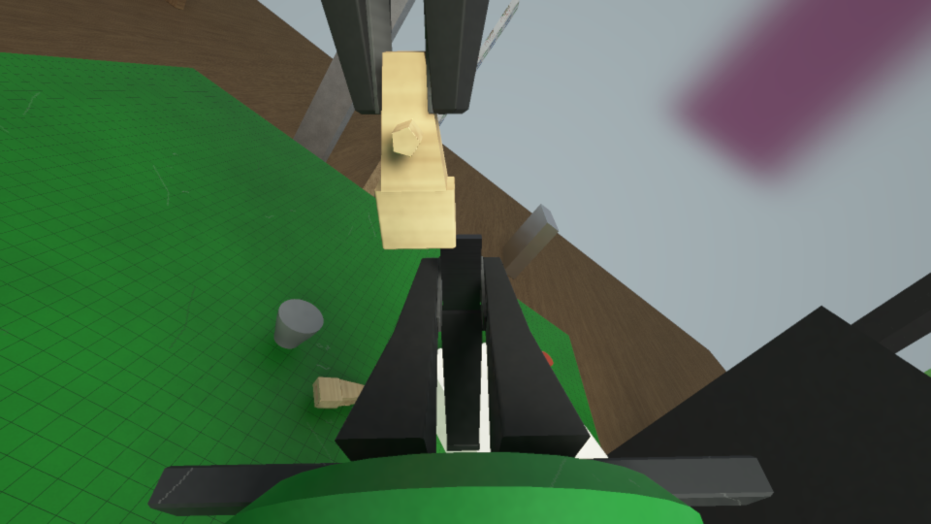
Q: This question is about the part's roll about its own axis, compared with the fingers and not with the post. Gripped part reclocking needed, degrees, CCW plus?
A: -22°

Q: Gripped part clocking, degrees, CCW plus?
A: +22°

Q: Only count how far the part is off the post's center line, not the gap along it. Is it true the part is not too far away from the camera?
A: Yes

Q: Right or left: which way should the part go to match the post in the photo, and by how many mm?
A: Right, 9 mm

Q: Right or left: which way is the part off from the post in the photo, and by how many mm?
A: Left, 9 mm

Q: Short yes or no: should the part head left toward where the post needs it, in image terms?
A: No
